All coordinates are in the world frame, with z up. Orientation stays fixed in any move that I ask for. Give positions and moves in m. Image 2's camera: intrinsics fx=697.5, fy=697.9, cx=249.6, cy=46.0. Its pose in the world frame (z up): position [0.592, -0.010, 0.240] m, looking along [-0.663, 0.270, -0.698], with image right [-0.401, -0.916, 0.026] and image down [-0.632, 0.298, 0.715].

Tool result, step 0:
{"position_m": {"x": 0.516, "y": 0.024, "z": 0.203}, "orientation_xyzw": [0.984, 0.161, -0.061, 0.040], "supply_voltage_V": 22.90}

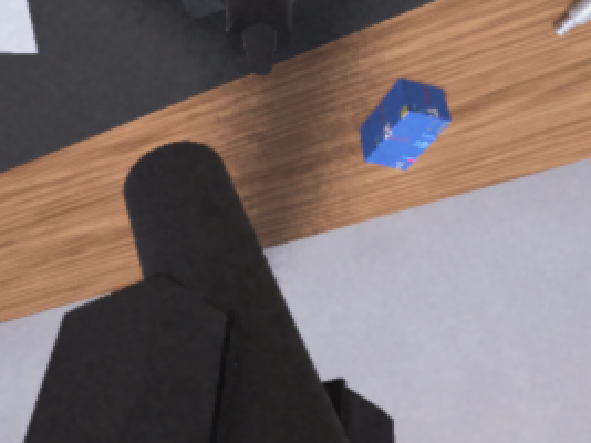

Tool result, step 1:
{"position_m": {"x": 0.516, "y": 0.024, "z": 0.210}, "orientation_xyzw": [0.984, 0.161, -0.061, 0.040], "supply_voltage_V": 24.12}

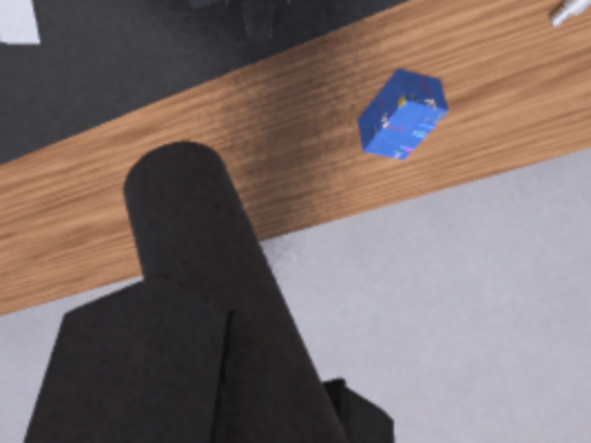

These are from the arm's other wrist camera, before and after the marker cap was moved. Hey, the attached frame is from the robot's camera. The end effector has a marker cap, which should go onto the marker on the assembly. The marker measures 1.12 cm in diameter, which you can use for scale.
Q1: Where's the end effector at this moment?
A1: {"x": 0.516, "y": 0.024, "z": 0.210}
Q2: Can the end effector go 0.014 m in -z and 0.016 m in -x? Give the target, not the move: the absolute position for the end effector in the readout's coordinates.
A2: {"x": 0.500, "y": 0.024, "z": 0.196}
